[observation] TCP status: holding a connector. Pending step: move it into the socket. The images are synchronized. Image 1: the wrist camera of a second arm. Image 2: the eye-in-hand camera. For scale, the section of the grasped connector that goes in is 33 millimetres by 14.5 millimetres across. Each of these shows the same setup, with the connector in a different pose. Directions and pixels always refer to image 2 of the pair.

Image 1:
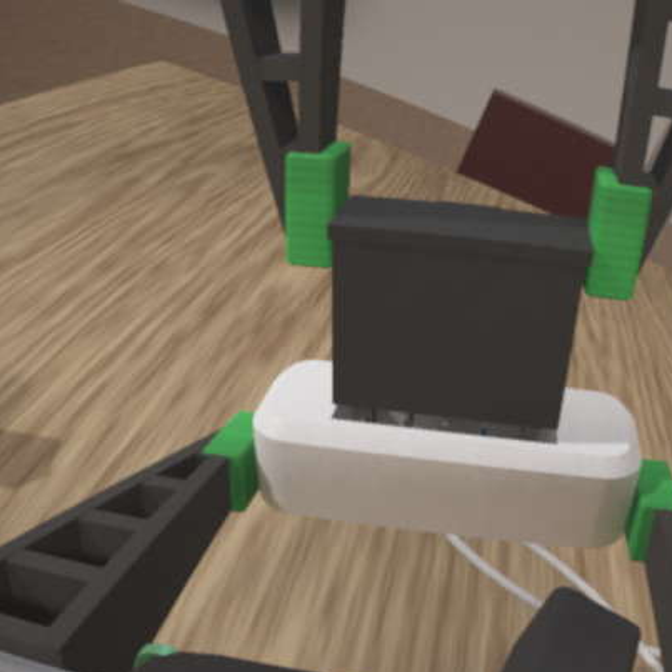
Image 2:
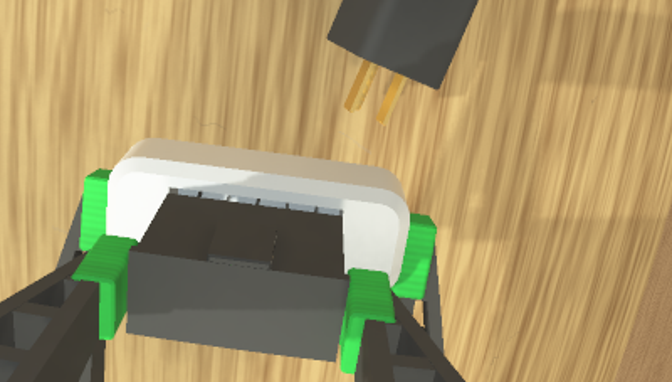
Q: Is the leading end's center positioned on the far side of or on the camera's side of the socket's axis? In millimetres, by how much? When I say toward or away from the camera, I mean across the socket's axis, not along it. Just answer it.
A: 0.0 mm

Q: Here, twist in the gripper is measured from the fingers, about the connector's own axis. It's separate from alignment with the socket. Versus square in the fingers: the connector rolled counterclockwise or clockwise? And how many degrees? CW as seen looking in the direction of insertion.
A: 0 deg

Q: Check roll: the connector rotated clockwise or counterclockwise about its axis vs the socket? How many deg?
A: 0 deg
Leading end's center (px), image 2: [250, 239]

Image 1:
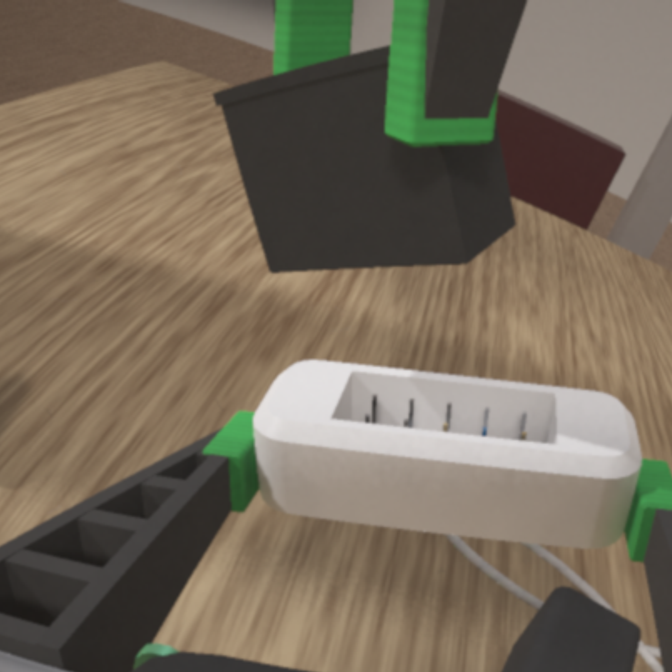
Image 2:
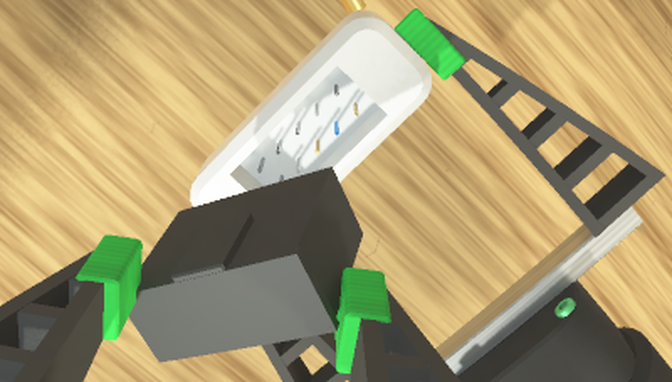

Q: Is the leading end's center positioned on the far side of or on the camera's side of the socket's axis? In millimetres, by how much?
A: 8.6 mm to the far side

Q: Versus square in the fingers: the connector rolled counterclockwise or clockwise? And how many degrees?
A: 32 deg counterclockwise

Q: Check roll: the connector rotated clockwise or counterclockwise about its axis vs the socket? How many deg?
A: 23 deg clockwise
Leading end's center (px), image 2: [268, 221]

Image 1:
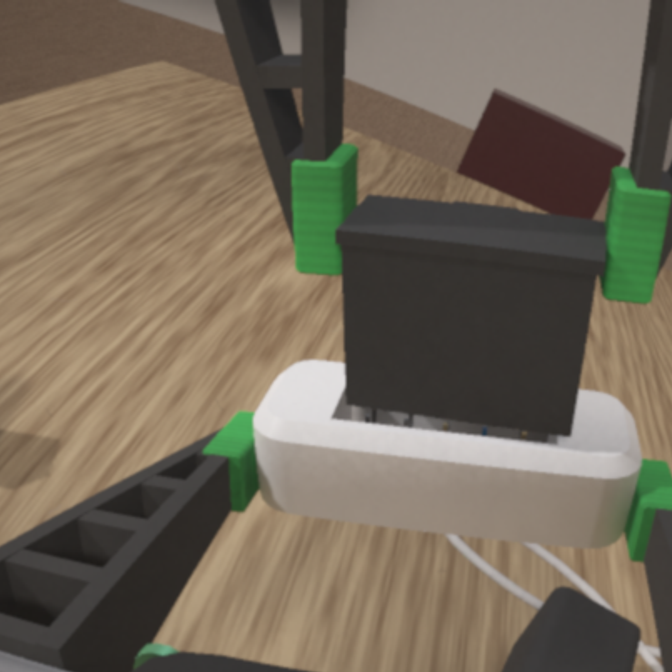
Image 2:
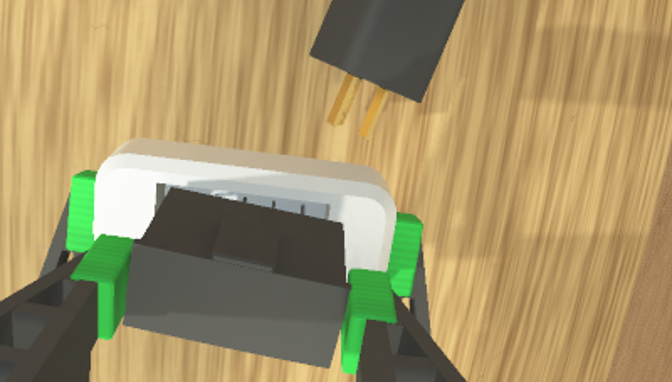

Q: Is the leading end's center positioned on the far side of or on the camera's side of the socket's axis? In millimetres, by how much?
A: 0.3 mm to the far side

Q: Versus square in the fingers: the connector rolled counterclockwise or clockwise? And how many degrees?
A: 5 deg clockwise

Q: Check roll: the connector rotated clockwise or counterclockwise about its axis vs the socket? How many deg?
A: 5 deg clockwise
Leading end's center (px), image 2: [250, 239]

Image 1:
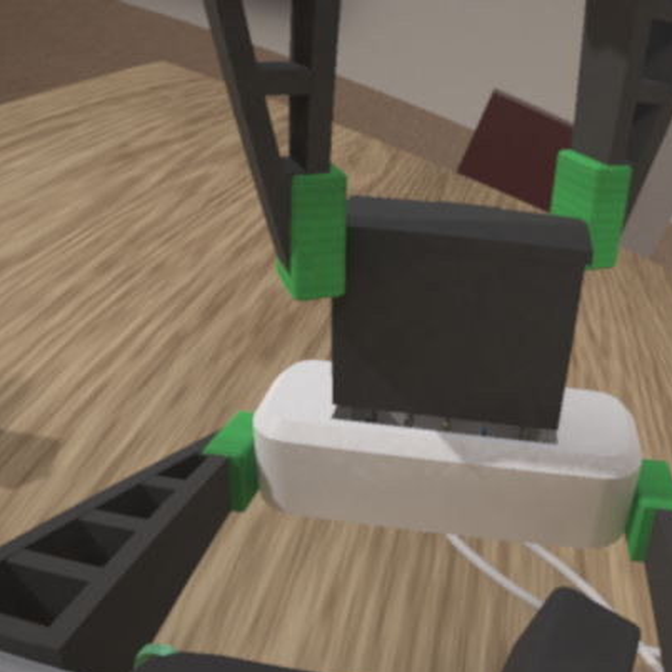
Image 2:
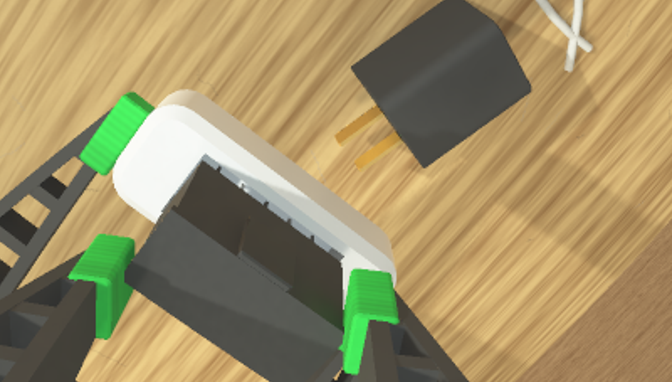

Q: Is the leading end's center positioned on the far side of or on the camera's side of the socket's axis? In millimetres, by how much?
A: 0.2 mm to the far side

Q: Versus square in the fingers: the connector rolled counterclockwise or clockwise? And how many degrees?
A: 31 deg clockwise

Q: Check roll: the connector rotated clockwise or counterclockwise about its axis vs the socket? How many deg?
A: 0 deg
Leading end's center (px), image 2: [250, 239]

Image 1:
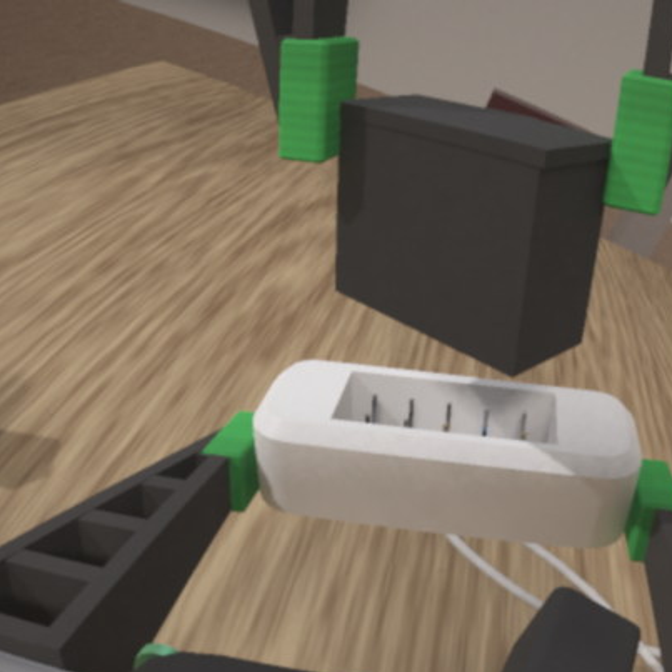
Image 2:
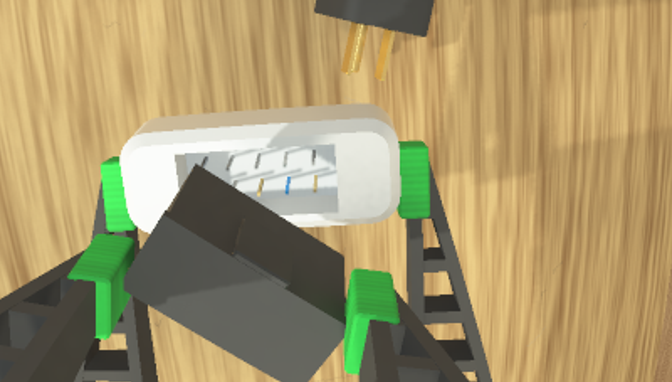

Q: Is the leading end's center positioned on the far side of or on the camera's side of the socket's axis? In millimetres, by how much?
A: 5.0 mm to the far side

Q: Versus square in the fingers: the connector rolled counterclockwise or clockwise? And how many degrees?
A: 26 deg clockwise

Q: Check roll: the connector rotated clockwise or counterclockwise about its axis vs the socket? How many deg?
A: 38 deg clockwise
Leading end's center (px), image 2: [250, 239]
